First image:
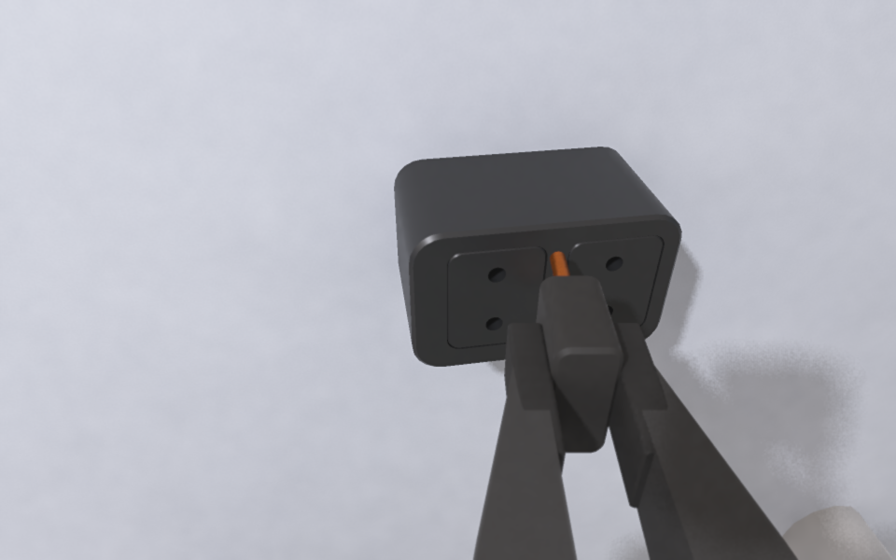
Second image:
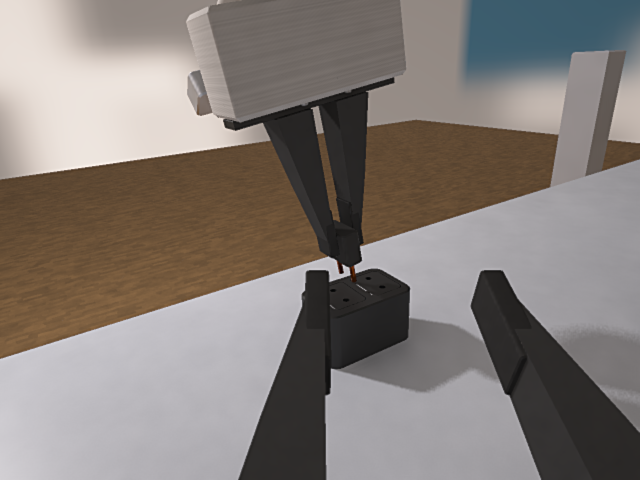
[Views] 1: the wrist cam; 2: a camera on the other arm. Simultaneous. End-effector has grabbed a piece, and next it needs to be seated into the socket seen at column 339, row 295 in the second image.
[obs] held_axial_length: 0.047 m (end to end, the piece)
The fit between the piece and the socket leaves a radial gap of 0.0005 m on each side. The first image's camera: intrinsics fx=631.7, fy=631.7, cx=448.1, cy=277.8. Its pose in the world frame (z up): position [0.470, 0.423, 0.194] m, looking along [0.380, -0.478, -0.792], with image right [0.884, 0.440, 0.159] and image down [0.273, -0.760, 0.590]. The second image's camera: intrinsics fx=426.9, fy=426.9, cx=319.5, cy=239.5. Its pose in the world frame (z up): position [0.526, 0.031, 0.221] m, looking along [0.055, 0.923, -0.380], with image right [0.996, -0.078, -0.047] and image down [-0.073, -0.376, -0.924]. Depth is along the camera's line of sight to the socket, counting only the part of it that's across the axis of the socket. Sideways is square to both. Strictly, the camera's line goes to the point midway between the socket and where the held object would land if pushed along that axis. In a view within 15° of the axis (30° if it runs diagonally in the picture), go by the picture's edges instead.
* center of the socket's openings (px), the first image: [495, 300]
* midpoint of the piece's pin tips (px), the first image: [553, 284]
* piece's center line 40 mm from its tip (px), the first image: [576, 385]
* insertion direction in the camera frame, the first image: [-0.16, -0.59, 0.79]
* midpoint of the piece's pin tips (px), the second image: [347, 277]
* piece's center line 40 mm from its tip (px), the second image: [339, 235]
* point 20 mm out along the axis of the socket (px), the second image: [338, 273]
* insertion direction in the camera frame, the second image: [0.05, 0.92, 0.38]
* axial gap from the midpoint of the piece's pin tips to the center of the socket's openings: 7.6 mm
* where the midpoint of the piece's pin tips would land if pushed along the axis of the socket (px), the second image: [348, 285]
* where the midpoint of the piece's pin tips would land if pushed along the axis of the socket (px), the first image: [546, 269]

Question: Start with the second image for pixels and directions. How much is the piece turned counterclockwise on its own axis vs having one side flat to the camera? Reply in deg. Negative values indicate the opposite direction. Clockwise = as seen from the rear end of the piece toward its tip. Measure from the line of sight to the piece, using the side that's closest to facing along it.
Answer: 29

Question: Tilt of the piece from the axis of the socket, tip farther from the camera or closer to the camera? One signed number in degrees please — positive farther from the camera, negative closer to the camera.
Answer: 5

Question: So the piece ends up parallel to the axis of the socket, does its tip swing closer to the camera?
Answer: yes

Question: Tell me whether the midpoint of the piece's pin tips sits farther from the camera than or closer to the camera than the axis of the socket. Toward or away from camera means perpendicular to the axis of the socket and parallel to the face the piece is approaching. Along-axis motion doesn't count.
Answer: farther

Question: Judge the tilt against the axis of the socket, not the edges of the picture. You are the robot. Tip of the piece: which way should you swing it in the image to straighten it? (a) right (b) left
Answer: b

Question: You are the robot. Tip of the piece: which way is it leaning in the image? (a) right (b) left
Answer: a

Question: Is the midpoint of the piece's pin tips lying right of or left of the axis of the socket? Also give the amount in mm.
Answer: right, 7.2 mm

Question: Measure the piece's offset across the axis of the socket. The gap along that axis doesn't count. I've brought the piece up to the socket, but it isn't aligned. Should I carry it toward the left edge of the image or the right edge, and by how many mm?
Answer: The left edge, 7.2 mm
